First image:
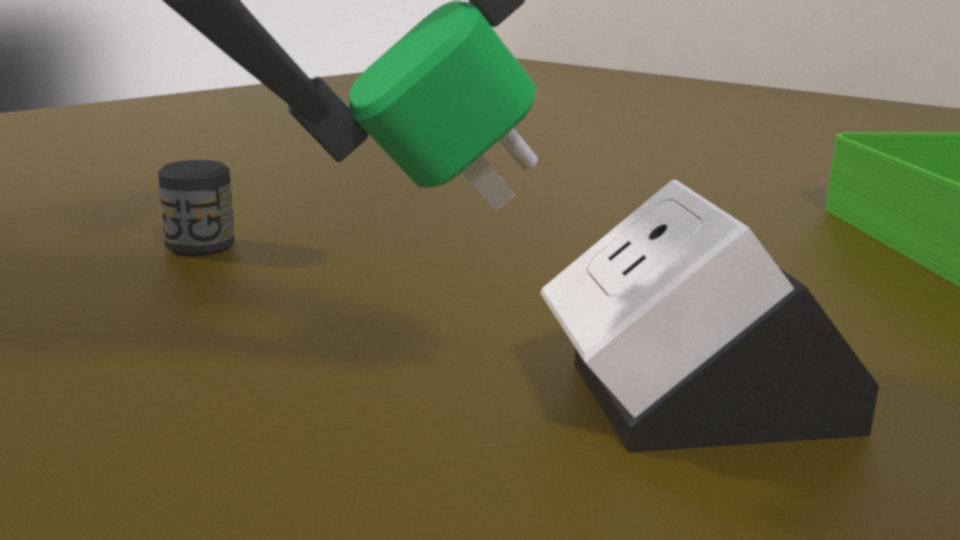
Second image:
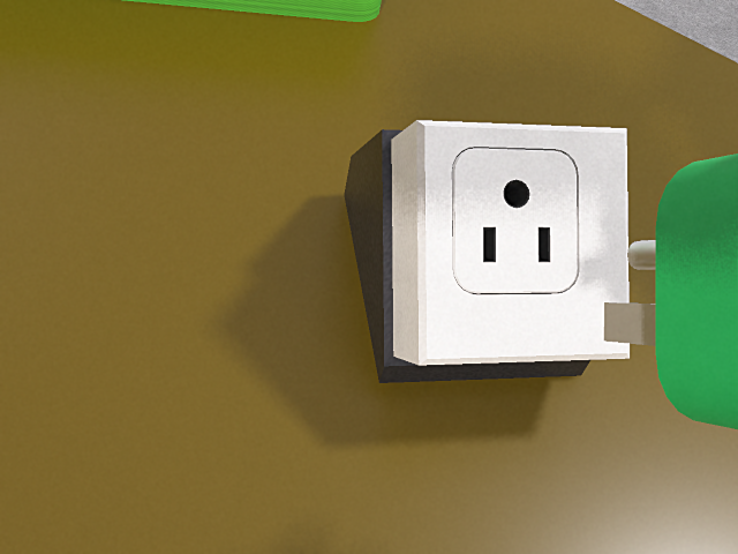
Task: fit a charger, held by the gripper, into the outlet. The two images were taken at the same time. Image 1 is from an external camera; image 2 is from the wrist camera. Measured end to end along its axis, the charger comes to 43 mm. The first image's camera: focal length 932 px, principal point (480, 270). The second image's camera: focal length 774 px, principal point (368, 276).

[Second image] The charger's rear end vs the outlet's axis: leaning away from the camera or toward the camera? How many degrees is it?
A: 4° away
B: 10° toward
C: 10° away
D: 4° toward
C
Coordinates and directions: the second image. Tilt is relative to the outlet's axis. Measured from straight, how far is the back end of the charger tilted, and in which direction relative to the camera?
10°, away from the camera
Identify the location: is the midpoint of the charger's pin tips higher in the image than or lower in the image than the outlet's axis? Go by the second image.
lower
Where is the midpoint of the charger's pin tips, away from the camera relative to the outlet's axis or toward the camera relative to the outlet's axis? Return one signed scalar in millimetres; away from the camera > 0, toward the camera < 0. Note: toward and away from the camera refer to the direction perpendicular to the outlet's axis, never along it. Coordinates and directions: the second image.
3
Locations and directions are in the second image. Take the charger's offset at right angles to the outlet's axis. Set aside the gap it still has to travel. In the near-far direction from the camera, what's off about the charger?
It's too far from the camera.
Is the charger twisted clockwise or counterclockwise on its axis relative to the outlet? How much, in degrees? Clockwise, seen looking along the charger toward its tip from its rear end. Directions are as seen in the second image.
clockwise, 1°
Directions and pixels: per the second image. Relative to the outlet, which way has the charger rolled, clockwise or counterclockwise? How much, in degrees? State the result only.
clockwise, 1°
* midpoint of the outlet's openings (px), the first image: (641, 245)
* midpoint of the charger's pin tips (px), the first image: (513, 179)
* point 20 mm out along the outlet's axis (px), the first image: (598, 193)
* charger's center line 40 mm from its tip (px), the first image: (415, 64)
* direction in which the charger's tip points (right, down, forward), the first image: [0.59, 0.62, 0.52]
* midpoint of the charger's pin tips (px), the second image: (636, 290)
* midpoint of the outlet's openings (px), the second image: (516, 221)
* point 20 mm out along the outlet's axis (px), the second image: (558, 212)
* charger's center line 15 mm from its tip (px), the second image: (707, 291)
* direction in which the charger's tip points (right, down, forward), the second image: [-0.39, 0.01, 0.92]
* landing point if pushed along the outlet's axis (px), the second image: (535, 289)
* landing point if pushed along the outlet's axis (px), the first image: (603, 286)
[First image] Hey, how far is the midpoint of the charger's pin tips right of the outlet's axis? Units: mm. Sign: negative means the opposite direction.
-15
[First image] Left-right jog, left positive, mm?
-15 mm
